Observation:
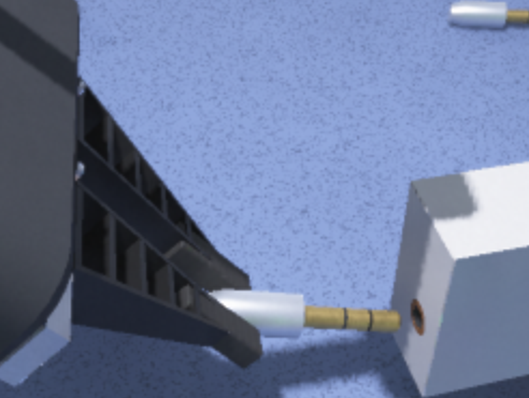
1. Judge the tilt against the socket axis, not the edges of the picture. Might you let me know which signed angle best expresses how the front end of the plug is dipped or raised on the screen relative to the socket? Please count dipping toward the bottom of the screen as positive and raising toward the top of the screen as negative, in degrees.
+13°
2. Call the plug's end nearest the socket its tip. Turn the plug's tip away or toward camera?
toward
